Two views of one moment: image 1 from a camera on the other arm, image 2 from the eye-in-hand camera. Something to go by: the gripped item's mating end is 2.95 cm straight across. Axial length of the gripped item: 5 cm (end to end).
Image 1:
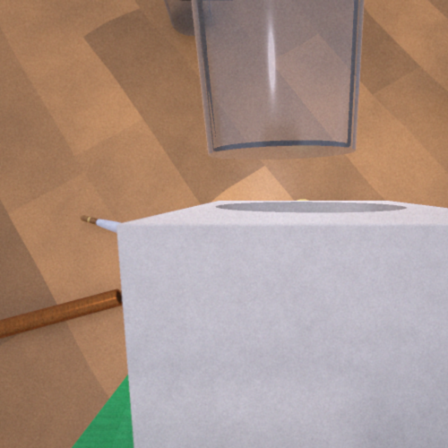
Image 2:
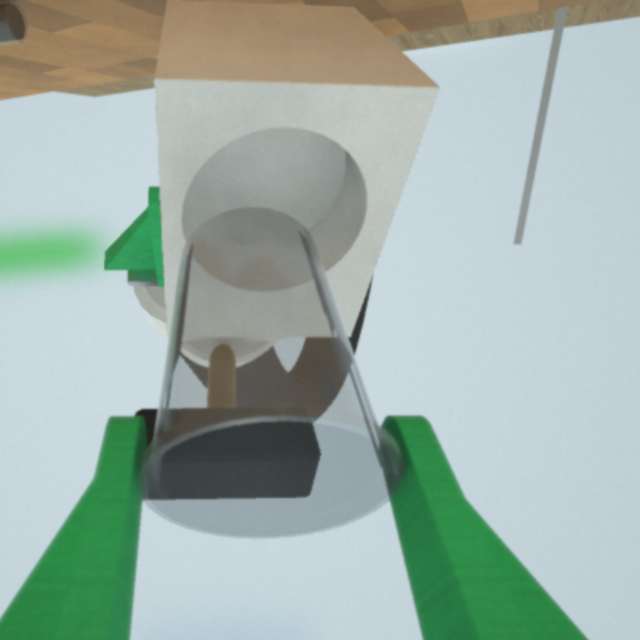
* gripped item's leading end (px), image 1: (281, 154)
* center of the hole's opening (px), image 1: (308, 205)
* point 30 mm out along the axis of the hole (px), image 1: (310, 61)
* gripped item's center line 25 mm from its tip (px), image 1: (278, 19)
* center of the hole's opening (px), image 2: (273, 221)
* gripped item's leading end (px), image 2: (248, 268)
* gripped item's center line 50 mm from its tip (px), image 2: (268, 488)
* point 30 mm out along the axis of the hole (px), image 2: (294, 312)
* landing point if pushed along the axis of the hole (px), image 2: (244, 239)
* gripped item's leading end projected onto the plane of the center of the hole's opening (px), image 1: (281, 207)

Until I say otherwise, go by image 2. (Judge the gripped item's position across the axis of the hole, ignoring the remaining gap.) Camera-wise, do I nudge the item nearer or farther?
nearer

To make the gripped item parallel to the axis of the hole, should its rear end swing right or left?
right

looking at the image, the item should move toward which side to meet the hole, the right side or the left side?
the right side

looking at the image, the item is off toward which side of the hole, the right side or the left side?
the left side

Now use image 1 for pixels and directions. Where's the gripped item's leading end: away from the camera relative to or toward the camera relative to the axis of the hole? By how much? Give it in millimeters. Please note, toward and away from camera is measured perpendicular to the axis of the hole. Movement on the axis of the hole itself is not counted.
toward, 5.3 mm

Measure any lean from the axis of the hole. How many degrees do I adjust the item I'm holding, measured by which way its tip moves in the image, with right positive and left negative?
-2°
